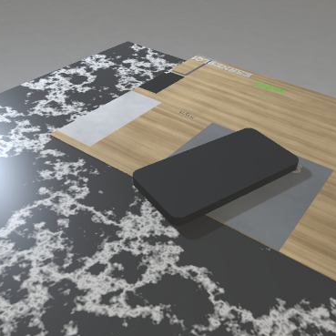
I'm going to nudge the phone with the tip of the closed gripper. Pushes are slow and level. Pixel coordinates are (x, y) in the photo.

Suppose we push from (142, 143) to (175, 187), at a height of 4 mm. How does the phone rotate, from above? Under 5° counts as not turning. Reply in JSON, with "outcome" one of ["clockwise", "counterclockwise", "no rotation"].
{"outcome": "counterclockwise"}

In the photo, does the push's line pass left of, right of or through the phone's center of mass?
Left of it

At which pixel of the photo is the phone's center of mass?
(218, 170)

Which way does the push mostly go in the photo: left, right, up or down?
down
